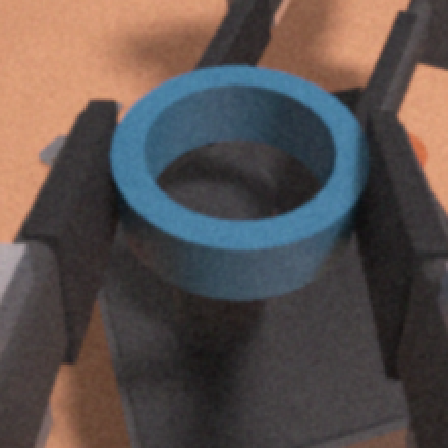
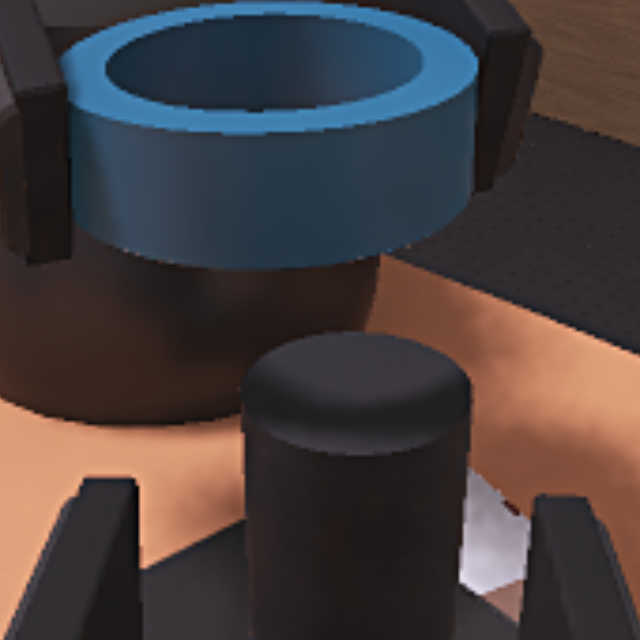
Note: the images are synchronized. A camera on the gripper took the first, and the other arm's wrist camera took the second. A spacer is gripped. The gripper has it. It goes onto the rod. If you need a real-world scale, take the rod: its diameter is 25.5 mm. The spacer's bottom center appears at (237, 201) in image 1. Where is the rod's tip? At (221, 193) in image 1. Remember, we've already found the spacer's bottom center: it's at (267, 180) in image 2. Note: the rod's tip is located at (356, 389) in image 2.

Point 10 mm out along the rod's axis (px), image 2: (357, 309)
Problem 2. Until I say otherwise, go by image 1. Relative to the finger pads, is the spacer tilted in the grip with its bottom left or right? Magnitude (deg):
0°
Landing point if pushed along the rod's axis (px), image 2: (271, 320)
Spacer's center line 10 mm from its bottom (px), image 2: (265, 98)
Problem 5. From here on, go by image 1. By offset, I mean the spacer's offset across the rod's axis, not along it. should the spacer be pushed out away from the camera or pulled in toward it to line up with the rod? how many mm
pushed out away from the camera, 18 mm
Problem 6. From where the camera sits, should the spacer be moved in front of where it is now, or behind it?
behind
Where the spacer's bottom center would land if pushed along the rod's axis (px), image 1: (235, 257)
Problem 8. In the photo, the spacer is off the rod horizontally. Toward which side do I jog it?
The left side
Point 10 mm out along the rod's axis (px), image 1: (222, 162)
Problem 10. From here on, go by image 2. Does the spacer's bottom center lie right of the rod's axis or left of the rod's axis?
Left
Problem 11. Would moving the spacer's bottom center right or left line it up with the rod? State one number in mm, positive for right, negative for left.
10
